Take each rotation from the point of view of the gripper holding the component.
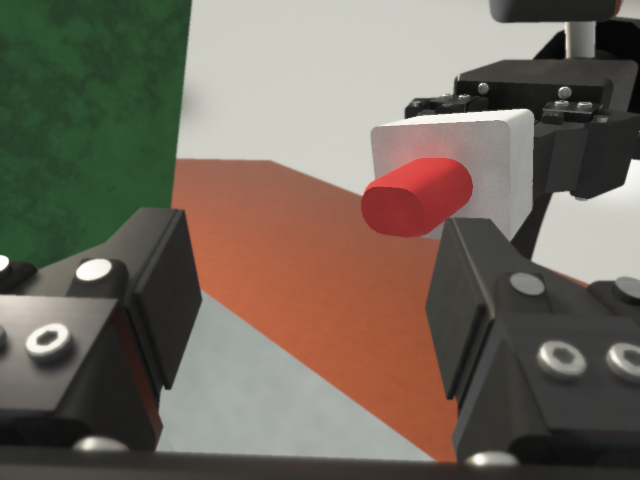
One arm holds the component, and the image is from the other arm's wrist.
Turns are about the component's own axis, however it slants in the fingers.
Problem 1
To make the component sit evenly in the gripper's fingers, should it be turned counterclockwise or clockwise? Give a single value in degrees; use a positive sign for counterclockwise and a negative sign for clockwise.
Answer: 8.2
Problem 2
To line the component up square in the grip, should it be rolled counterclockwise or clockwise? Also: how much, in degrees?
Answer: 8.2° counterclockwise
